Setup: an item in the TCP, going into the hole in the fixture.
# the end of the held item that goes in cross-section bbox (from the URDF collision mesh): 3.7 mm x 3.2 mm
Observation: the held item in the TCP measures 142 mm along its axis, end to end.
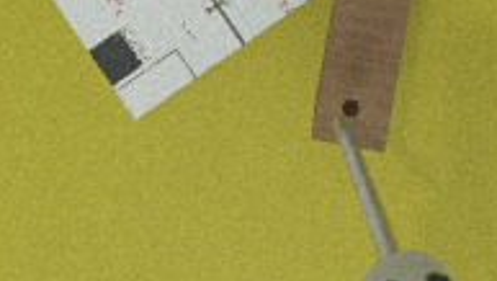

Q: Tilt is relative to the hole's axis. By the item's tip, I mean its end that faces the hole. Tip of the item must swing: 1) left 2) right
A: 2
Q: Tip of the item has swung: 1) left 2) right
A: 1
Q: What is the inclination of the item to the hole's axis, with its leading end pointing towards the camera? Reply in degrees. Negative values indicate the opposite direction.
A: 1
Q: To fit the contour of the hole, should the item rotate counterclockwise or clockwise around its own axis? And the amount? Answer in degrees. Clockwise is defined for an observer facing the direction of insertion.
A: Unclear from this view: somewhere between 41 degrees clockwise and 4 degrees clockwise. A closer look or another angle would help.
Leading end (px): x=340, y=122
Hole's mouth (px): x=350, y=108
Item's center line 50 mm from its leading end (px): x=378, y=224
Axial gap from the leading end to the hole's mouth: 10 mm
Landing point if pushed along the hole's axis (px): x=340, y=109
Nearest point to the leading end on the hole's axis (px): x=351, y=121
